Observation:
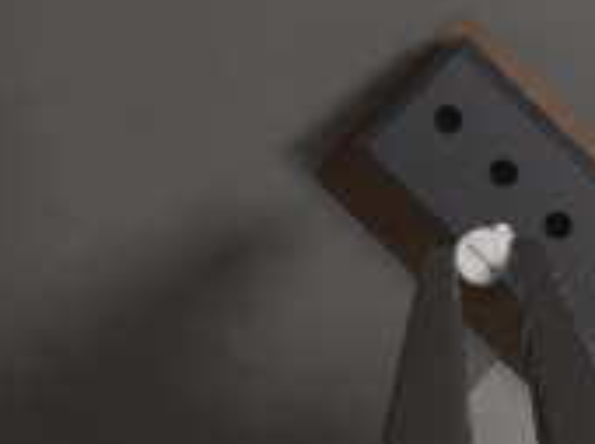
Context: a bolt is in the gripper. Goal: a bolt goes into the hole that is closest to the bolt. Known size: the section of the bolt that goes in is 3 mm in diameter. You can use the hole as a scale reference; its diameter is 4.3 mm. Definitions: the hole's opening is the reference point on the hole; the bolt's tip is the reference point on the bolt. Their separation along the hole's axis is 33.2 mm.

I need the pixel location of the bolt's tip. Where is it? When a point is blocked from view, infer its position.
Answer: (500,235)
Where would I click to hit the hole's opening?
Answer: (502,173)
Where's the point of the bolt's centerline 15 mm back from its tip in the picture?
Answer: (486,252)
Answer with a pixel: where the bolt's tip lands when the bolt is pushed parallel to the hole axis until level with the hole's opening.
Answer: (506,195)
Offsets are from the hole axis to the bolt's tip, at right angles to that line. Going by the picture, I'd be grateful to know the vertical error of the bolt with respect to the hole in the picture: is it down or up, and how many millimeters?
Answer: Down, 3.3 mm
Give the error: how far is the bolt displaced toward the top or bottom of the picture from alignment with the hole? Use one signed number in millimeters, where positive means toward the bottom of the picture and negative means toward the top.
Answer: +3.3 mm
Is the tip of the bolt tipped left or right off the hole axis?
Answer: right
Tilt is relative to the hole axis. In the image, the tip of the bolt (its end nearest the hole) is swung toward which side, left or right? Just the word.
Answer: right
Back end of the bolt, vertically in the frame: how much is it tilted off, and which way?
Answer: 2.5°, up
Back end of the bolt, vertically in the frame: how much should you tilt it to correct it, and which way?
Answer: 2.5°, down
